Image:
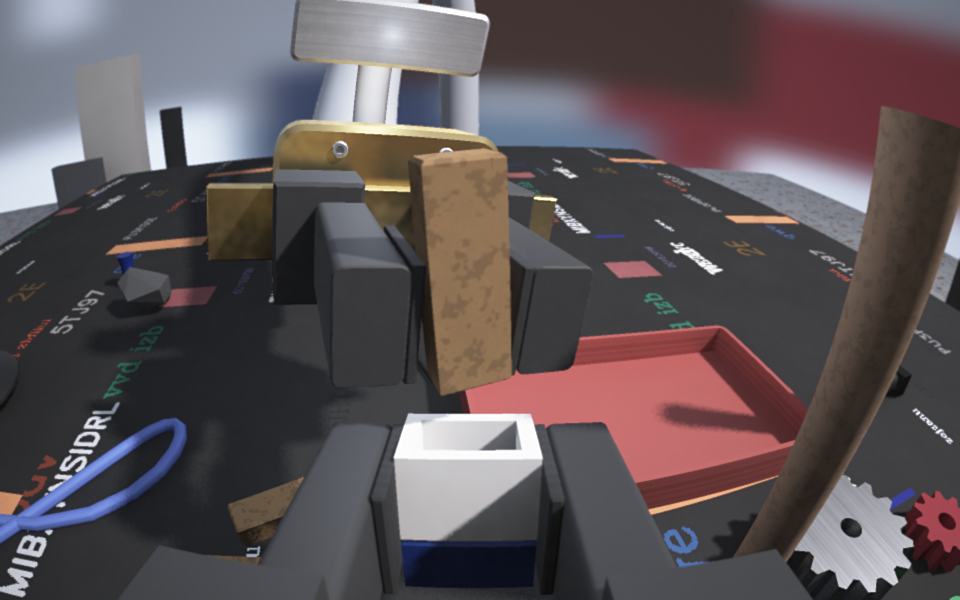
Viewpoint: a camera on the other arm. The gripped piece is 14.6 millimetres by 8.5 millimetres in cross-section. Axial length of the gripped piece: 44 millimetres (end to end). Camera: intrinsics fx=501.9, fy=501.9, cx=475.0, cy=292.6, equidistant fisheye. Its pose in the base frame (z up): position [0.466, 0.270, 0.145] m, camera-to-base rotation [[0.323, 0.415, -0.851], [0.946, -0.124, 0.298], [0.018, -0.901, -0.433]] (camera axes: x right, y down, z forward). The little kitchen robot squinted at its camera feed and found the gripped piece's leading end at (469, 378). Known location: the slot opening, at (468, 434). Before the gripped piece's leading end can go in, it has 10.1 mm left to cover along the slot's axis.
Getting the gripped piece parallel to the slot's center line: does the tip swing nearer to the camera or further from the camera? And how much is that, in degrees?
Nearer, 14.1°
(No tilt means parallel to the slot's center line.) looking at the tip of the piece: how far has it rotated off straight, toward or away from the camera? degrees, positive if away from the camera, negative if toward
+14.1°
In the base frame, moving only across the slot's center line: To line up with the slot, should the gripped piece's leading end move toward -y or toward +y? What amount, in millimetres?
-y, 2 mm
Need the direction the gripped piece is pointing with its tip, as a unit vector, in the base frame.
[0.05, 0.05, -1.00]
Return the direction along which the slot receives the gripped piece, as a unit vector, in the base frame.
[0.27, -0.07, -0.96]
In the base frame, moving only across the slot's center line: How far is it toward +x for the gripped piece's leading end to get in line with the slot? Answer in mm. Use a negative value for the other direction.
4
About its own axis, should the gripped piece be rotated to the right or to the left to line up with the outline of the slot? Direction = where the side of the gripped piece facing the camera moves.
Left
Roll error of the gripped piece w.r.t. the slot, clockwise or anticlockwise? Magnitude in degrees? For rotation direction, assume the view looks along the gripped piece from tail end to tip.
Anticlockwise, 21.6°
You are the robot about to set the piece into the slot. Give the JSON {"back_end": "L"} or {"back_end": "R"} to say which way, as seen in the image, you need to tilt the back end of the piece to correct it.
{"back_end": "R"}
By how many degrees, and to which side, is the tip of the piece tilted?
2.7° to the right
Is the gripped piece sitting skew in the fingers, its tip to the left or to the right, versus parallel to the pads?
Right
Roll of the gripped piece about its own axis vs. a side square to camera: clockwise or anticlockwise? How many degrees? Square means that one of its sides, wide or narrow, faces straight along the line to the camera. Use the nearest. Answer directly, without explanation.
Anticlockwise, 19.3°
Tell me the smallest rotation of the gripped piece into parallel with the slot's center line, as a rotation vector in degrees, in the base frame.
[-7, -13, -1]
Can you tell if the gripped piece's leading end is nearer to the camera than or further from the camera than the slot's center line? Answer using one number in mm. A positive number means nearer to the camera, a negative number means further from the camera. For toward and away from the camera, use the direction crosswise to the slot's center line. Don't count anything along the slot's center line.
-5
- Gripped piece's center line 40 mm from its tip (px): (457, 175)
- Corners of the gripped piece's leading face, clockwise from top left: (432, 377), (492, 362), (506, 379), (443, 395)
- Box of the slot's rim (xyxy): [414, 420, 522, 450]
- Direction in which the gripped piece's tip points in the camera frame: [0.04, 0.92, 0.40]
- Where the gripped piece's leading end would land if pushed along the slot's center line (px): (469, 424)
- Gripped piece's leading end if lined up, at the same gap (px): (468, 386)
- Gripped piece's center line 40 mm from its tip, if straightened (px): (468, 172)
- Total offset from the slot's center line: 5 mm
